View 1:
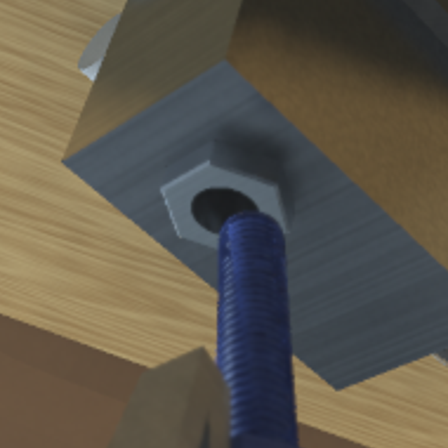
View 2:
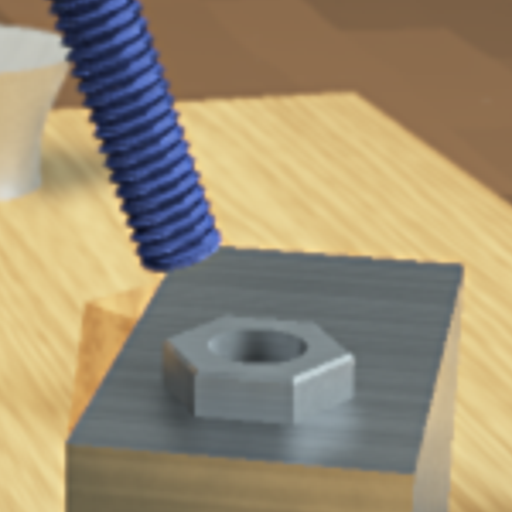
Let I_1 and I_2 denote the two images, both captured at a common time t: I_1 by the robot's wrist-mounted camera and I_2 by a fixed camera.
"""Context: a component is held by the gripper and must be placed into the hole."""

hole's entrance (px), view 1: (225, 212)
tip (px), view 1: (251, 237)
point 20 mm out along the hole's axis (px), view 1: (193, 336)
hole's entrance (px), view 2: (258, 346)

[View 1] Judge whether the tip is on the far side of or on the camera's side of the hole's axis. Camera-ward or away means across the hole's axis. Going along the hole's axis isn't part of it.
camera's side

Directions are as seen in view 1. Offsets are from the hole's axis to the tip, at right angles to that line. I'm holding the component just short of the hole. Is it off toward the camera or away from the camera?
It's off toward the camera.
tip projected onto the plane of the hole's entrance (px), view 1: (262, 187)
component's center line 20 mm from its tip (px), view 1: (253, 337)
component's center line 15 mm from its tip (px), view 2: (127, 100)

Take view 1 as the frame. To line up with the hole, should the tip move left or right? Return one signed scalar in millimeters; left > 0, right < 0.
3.9

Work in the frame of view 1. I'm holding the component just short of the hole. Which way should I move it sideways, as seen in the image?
Left.
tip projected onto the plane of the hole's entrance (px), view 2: (180, 342)
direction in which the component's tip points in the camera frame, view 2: [0.31, 0.86, 0.40]
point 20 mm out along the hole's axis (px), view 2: (265, 131)
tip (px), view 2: (181, 254)

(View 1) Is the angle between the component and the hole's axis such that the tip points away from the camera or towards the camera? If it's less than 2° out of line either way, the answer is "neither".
away

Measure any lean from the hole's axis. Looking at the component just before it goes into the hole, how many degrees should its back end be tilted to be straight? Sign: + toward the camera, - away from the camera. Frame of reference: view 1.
-18°

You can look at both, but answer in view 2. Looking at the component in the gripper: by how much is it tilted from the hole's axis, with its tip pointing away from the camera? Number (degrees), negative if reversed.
3

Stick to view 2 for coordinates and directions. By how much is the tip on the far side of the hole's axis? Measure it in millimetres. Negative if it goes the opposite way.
0.6
